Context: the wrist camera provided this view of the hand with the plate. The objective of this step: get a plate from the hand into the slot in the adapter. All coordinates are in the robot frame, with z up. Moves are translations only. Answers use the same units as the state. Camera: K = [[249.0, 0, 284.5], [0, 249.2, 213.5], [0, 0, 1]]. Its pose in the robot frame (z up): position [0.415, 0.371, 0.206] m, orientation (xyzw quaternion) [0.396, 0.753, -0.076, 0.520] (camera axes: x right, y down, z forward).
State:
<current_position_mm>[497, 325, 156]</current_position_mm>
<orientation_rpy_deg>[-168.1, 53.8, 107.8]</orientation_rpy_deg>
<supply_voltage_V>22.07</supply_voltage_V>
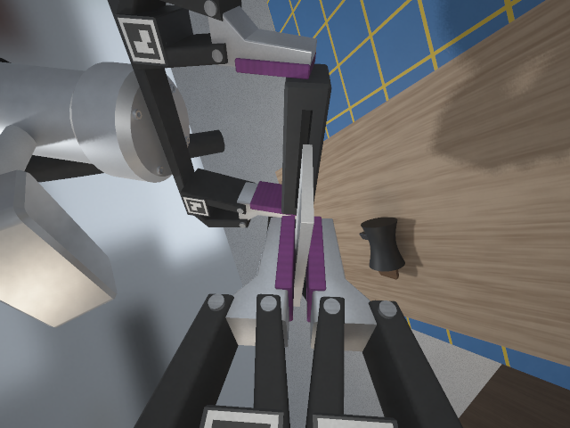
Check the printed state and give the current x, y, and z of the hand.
[497, 325, 156]
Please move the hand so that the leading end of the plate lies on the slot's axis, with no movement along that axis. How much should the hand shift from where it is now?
[-7, -1, 1]
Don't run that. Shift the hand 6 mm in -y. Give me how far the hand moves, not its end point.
[0, -6, 0]
